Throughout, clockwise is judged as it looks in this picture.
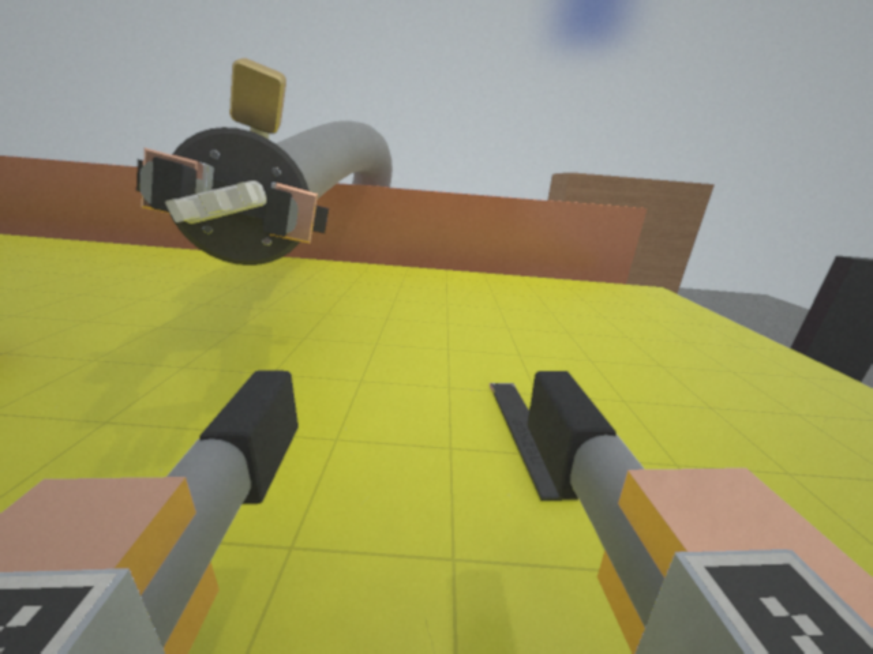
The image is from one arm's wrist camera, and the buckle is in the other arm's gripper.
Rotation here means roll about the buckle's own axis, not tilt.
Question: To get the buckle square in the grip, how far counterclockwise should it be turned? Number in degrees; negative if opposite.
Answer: -29
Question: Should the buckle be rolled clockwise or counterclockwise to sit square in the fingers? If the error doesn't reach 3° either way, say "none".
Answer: Clockwise
